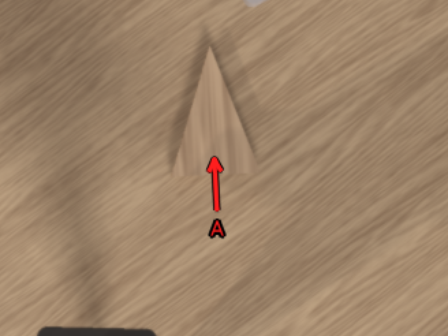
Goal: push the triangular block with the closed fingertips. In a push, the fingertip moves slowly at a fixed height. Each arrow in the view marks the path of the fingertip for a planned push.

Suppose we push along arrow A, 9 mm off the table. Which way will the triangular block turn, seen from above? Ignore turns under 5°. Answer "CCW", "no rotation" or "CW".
no rotation
